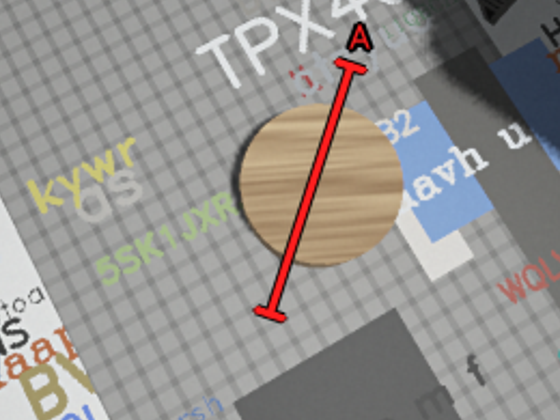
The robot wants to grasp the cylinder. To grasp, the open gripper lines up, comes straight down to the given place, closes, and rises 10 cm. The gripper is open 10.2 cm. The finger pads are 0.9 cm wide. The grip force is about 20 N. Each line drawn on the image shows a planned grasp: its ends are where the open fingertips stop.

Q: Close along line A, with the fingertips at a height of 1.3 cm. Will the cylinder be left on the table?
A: No
